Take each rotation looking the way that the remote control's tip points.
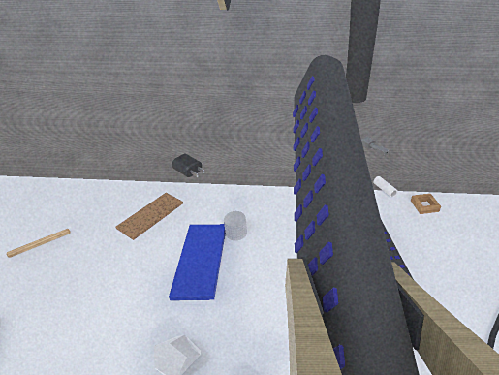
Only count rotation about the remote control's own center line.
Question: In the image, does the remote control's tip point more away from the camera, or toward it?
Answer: away

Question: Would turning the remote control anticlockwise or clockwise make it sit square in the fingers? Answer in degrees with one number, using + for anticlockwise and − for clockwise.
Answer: 17
